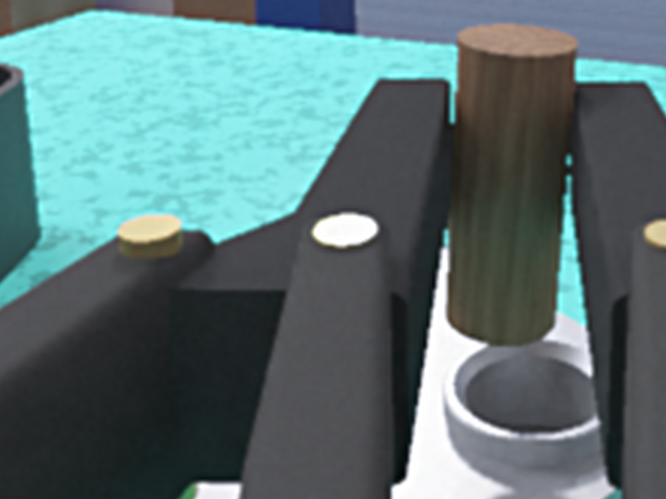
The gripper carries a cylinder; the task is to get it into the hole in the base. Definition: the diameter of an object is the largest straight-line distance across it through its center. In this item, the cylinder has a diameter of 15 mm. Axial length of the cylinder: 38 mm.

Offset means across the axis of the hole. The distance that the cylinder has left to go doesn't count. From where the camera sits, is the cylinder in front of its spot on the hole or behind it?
in front

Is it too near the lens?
Yes

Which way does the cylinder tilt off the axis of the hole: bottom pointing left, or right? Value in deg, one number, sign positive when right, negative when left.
-2.9

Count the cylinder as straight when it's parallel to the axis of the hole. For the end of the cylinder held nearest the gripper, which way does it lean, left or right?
right

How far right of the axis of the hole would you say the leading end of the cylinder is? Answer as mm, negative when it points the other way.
-4

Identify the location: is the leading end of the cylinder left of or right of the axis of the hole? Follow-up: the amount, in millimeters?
Left, 4 mm

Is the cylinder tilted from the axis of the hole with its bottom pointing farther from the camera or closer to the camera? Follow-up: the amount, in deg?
Closer, 0.3°
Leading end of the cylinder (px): [500, 315]
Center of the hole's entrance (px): [532, 382]
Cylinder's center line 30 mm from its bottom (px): [514, 98]
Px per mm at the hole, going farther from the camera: 4.3
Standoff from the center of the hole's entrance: 12 mm
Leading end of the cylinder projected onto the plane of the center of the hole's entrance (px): [499, 394]
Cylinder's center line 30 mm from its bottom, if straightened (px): [502, 98]
